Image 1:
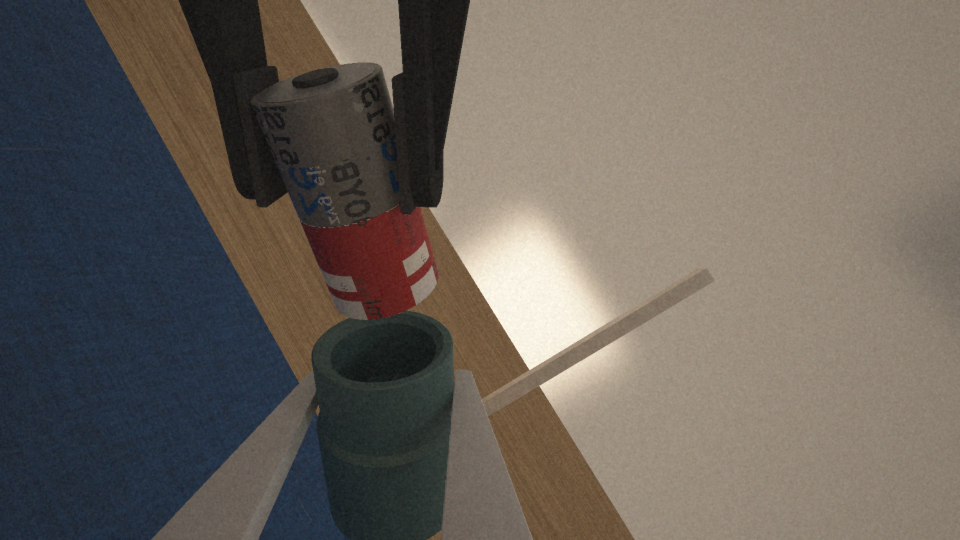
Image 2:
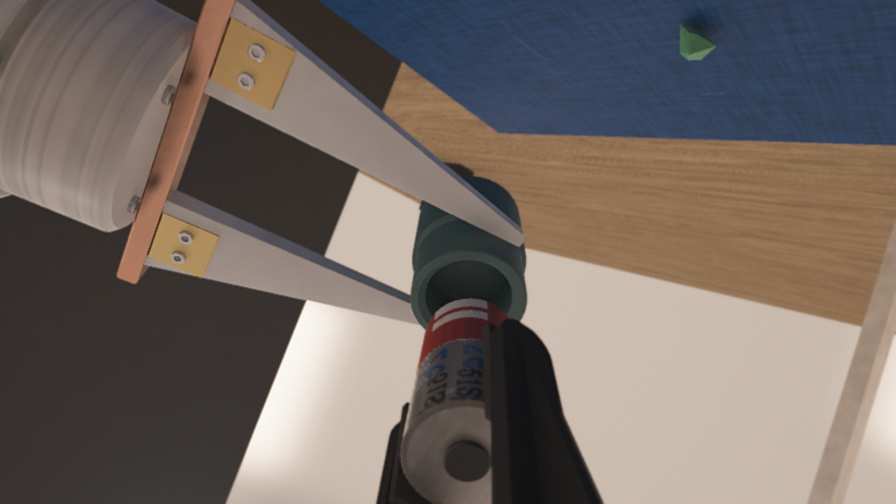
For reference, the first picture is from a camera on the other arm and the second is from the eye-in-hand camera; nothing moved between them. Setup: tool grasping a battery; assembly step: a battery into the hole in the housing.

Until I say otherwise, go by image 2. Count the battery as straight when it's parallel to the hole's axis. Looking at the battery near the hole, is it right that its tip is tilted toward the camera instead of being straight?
No
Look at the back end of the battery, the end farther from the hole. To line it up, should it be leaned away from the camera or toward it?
Away
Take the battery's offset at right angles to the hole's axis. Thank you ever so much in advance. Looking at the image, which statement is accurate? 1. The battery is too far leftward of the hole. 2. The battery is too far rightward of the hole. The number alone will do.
2
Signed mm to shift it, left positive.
0.7 mm
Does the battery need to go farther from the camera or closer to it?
Closer to the camera, by 2.5 mm.
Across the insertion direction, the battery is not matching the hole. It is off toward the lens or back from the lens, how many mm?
Back from the lens, 2.5 mm.
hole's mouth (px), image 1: [383, 344]
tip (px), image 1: [387, 286]
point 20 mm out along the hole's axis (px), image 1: [376, 273]
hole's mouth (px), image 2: [468, 301]
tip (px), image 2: [470, 341]
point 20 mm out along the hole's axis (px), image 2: [468, 344]
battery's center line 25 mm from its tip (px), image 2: [469, 389]
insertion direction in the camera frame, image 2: [0.04, -0.50, 0.86]
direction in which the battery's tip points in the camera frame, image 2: [0.05, -0.30, 0.95]
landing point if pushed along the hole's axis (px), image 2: [470, 308]
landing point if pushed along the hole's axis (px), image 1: [391, 340]
